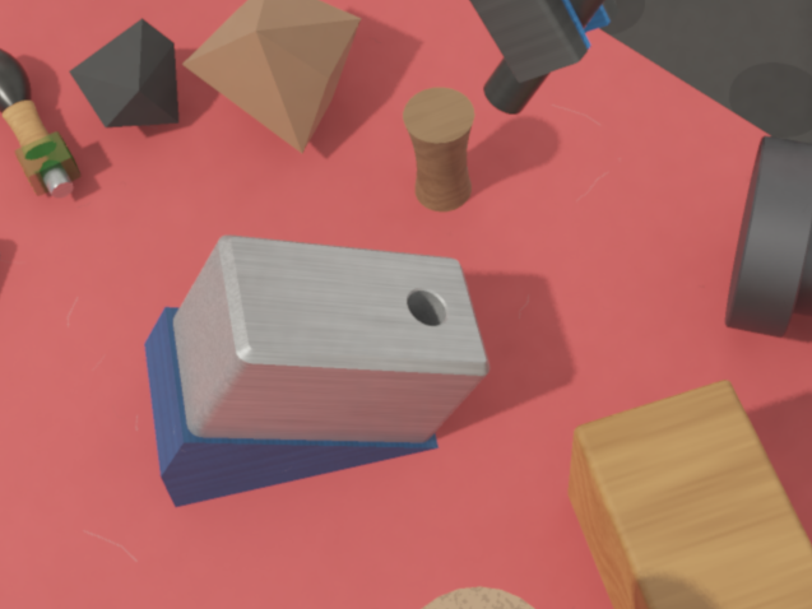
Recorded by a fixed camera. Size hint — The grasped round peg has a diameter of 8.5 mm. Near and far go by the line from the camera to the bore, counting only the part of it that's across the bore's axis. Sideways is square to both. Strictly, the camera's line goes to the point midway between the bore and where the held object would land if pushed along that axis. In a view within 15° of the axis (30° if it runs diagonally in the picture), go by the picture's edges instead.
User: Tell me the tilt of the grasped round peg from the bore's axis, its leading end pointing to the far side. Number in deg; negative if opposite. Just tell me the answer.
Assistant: 0
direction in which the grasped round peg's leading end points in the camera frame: [-0.46, 0.59, 0.67]
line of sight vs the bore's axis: 45 deg
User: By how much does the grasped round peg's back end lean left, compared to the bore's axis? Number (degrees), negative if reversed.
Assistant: 0
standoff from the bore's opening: 55 mm
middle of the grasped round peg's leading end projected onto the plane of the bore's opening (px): (378, 269)
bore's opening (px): (427, 307)
